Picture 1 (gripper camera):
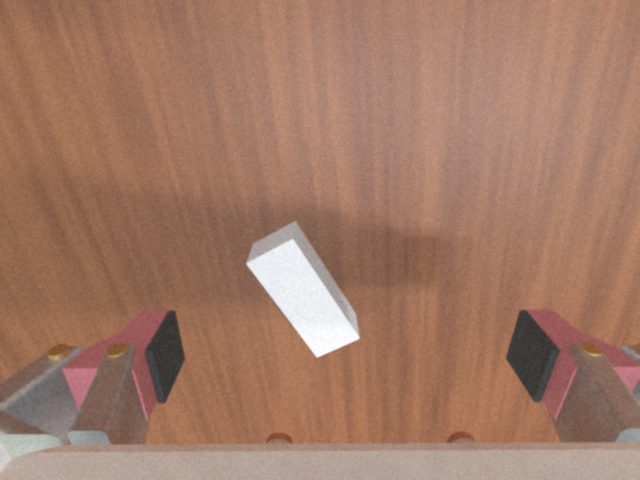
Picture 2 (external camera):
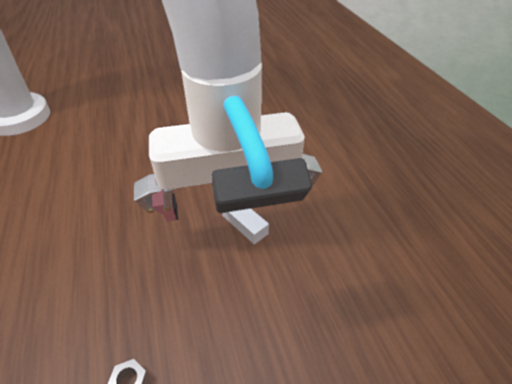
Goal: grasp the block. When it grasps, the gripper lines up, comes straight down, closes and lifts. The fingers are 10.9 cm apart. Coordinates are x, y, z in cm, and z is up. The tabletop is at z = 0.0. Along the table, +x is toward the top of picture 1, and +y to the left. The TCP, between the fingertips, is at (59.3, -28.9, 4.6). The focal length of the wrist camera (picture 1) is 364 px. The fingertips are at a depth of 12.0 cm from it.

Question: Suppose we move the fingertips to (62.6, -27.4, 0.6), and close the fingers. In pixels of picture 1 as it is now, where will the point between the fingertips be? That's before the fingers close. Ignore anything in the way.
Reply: (303, 200)

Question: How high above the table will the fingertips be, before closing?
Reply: 0.6 cm

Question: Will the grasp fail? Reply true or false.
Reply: true

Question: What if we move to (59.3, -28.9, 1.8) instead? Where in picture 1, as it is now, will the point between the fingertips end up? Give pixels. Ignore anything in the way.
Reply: (341, 287)

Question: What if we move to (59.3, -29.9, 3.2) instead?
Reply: (370, 308)

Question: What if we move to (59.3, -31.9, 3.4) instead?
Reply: (428, 312)

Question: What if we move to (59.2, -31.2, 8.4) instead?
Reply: (455, 446)
